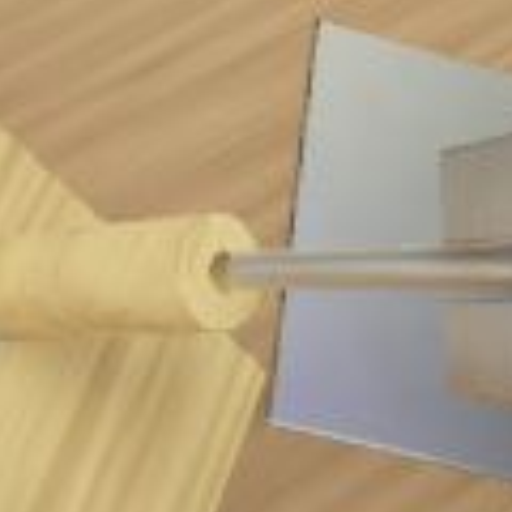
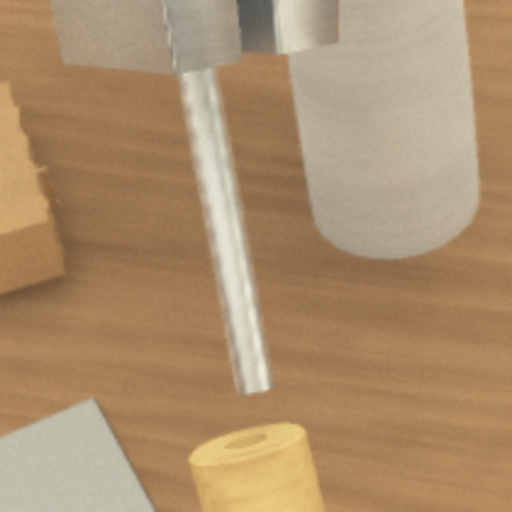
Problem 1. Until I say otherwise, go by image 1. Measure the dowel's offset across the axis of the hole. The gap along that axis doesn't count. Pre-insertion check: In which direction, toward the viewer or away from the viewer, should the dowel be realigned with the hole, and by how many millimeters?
Away from the viewer, 4.1 mm
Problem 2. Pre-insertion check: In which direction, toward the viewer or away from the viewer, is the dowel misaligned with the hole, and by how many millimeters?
Toward the viewer, 4.1 mm
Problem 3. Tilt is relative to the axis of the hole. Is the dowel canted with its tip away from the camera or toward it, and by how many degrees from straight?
Tip away from the camera, 3°
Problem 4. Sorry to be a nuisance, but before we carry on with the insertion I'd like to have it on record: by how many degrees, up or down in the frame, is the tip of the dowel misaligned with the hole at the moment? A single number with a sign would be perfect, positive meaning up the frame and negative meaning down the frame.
+3°
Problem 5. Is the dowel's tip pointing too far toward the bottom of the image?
No
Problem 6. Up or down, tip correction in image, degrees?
Down 3°
